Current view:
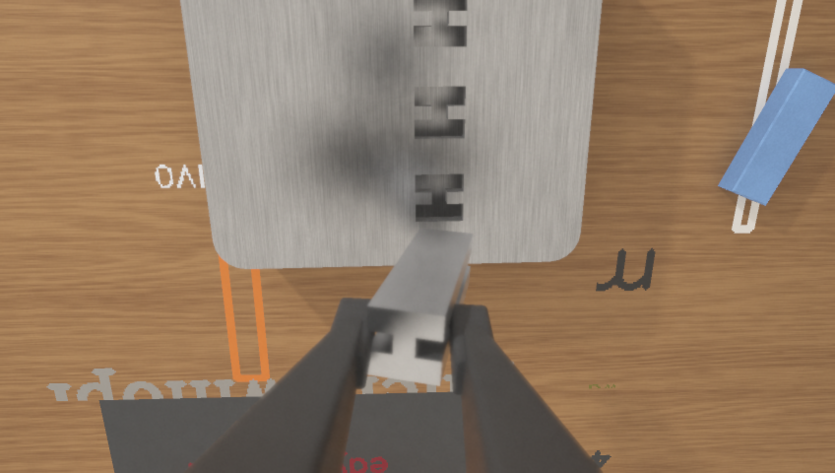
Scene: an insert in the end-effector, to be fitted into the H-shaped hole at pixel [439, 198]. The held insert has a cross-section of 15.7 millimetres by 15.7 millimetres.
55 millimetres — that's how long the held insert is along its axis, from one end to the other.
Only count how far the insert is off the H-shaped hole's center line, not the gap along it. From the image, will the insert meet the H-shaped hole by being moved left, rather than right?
No

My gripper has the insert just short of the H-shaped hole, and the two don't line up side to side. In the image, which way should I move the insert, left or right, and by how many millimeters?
Right, 4 mm

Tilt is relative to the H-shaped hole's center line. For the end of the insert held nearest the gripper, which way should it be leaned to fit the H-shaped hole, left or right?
right

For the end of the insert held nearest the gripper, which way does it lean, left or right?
left

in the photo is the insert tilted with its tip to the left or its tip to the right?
right

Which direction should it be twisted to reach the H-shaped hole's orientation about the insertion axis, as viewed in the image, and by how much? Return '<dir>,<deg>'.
counterclockwise,3

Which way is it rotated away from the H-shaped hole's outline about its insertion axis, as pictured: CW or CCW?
CW

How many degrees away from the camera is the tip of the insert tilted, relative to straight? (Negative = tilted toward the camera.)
5°

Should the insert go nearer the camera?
Yes

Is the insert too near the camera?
No

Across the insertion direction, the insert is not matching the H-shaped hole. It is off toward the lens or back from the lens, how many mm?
Back from the lens, 11 mm.
